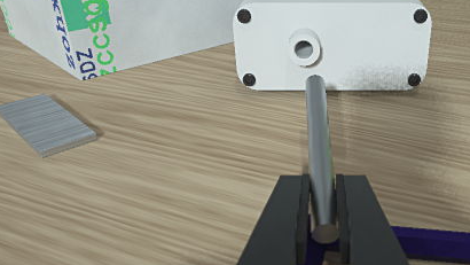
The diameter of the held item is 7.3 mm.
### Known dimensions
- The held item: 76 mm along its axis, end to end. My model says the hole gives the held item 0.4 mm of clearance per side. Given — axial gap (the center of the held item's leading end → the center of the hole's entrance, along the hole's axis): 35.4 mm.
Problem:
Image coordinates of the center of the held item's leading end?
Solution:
(315, 83)
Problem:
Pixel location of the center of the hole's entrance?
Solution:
(303, 50)
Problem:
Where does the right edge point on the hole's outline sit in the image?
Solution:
(313, 51)
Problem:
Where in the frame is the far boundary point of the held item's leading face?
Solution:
(314, 91)
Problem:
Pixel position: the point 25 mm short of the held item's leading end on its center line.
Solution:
(317, 121)
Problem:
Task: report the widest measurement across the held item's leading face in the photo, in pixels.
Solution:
19 px
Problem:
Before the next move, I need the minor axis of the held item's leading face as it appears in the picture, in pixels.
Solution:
17 px
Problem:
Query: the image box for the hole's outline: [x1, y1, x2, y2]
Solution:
[294, 41, 312, 59]
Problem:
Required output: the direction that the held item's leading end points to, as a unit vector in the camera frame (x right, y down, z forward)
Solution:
[-0.05, -0.63, 0.77]
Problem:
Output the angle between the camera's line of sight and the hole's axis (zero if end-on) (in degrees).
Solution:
18°
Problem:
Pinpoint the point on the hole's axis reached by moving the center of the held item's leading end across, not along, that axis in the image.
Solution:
(300, 79)
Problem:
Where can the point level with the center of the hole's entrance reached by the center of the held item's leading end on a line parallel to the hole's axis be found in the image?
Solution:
(316, 53)
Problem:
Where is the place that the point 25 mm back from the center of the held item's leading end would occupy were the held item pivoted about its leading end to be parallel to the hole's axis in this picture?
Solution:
(314, 111)
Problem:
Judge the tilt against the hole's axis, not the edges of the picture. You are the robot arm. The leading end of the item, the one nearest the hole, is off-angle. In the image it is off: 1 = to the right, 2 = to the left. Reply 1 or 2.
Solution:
2
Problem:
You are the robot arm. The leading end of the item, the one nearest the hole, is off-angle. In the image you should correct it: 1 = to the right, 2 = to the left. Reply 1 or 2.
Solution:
1
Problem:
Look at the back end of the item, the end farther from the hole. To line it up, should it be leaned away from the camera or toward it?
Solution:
Toward it
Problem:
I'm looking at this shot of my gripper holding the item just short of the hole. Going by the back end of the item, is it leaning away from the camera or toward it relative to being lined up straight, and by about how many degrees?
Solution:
Away from the camera, 9°
